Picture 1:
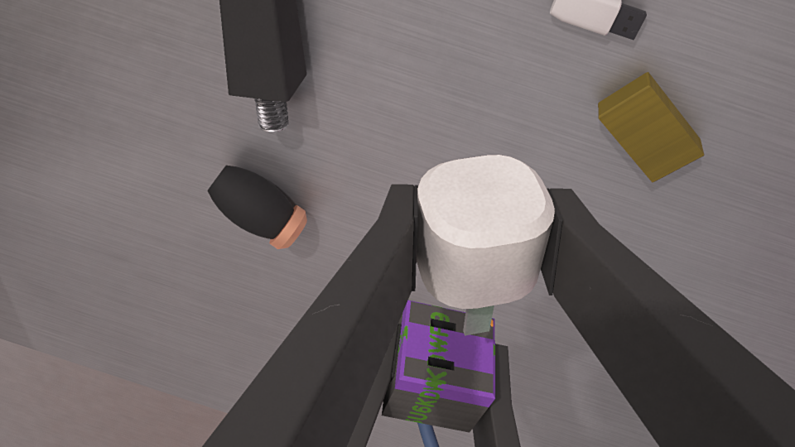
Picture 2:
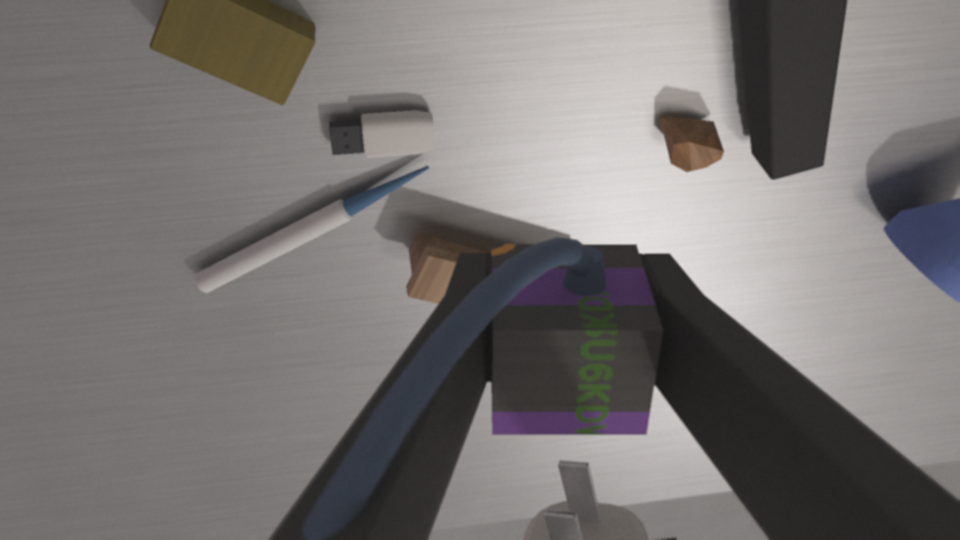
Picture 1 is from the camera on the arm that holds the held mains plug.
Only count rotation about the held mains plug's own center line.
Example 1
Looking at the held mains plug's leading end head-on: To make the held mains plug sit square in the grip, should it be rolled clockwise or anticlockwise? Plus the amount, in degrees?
14 degrees anticlockwise
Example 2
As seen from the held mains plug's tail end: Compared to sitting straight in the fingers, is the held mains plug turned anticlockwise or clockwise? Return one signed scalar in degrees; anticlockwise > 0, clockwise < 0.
14
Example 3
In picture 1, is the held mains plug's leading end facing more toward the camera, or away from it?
Away
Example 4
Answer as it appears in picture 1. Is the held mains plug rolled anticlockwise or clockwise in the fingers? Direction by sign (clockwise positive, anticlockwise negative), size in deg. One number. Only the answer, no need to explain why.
-14
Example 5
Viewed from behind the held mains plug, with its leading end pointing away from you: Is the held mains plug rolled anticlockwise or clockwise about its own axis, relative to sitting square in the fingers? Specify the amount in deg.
14 degrees anticlockwise
